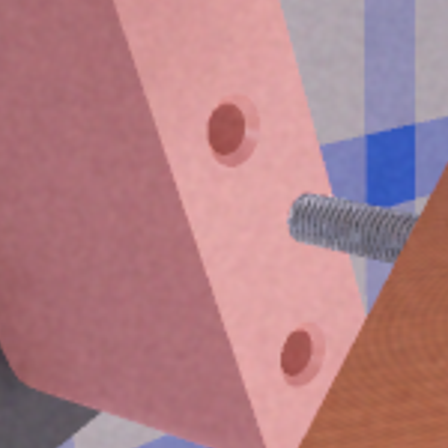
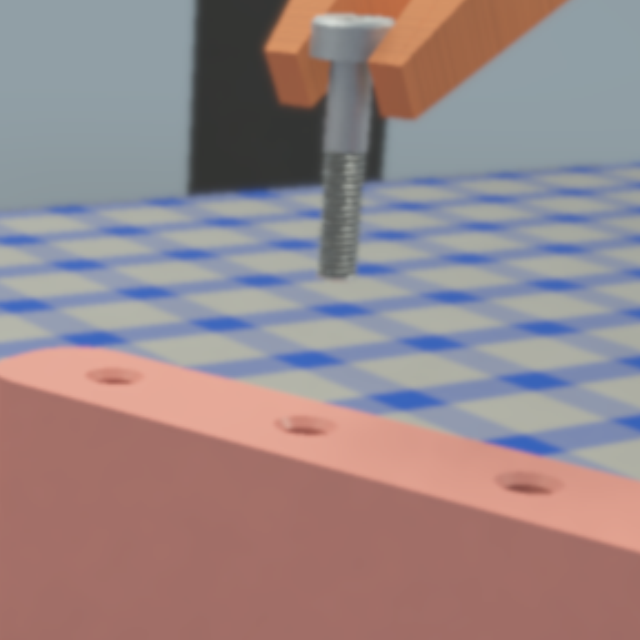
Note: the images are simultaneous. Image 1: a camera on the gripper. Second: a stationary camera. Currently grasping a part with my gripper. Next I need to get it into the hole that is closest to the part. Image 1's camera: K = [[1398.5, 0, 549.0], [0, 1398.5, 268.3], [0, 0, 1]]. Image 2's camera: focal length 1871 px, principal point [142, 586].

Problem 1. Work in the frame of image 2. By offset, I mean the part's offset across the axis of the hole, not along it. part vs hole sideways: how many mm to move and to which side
2.3 mm, left
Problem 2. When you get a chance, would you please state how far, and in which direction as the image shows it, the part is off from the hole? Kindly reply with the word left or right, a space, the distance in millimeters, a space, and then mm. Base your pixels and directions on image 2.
right 2.3 mm
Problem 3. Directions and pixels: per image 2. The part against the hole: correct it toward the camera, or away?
toward the camera
